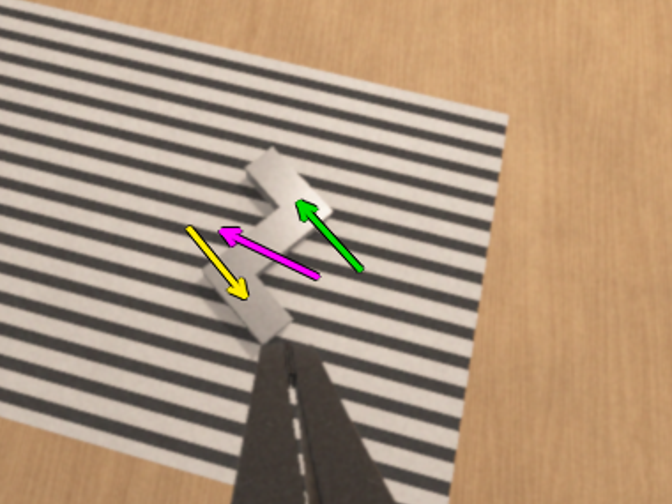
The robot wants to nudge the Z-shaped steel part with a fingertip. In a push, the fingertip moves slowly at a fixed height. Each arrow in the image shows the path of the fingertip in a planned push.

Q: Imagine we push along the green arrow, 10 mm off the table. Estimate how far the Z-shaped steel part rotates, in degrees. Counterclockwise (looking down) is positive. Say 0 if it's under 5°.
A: 22
